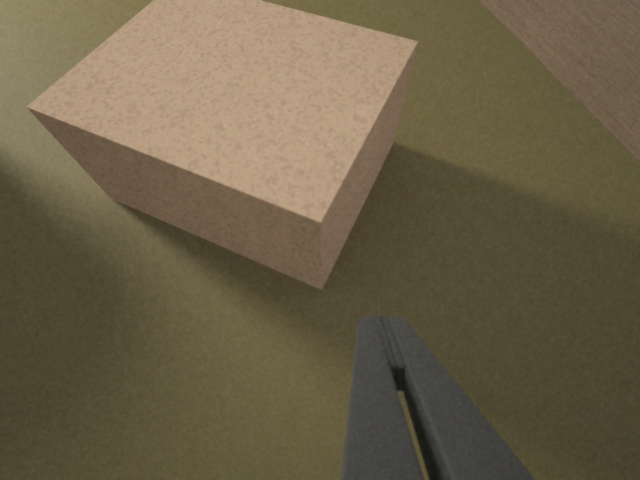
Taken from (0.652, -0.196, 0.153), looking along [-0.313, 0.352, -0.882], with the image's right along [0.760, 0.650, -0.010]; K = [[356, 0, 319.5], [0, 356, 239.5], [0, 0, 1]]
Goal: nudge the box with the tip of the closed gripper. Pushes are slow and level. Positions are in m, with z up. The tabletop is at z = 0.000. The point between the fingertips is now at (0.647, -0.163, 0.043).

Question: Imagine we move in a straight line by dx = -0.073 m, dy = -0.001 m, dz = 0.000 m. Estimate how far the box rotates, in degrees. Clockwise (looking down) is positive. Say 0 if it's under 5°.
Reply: 0
